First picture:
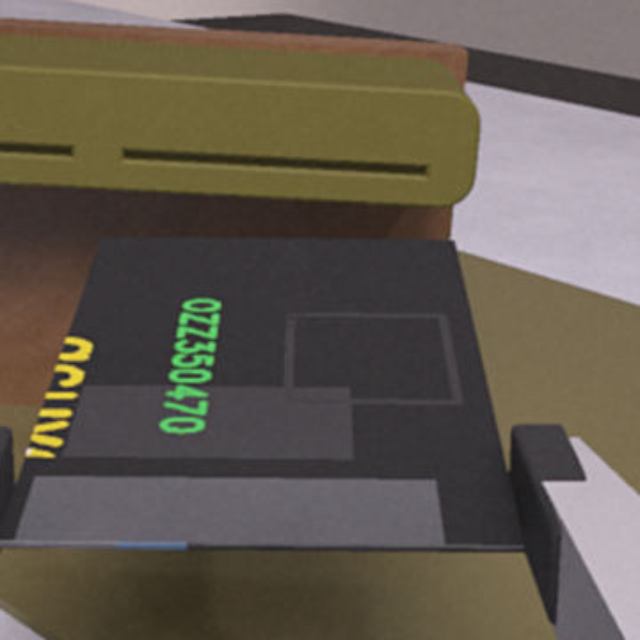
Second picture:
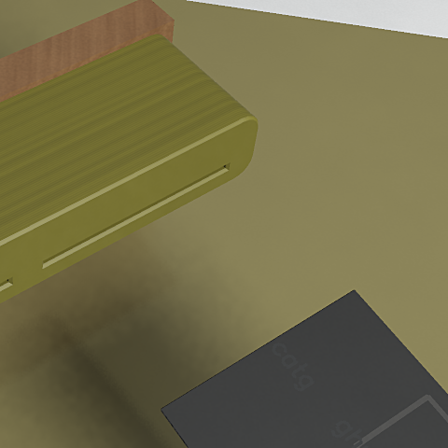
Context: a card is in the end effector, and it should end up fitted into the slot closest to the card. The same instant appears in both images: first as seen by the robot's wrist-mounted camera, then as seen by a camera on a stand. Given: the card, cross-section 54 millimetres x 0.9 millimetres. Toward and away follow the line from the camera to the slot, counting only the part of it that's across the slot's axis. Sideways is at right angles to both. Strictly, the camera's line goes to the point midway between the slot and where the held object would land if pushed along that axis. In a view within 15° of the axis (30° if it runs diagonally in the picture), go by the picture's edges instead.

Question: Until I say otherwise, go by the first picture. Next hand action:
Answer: Tilt the card's back end 6° up in the image, pivoting on its leading end. Turn it 3° clockwise, as seen from its back end. Shift the card 2 mm up in the image. Then slide it straight in.
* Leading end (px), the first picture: (277, 240)
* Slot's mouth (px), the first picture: (275, 164)
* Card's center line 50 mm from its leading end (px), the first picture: (269, 388)
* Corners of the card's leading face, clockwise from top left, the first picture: (110, 236), (445, 239), (445, 244), (110, 242)
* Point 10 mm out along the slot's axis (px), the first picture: (276, 176)
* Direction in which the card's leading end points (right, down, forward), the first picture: [0.01, -0.38, 0.92]
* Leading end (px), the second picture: (260, 347)
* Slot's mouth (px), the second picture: (140, 213)
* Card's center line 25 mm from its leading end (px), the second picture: (334, 438)
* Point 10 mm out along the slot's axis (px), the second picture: (165, 240)
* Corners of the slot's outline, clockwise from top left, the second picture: (47, 260), (225, 166), (224, 170), (47, 264)
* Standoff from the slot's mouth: 45 mm
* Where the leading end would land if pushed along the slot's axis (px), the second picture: (139, 218)
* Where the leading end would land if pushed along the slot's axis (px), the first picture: (275, 174)
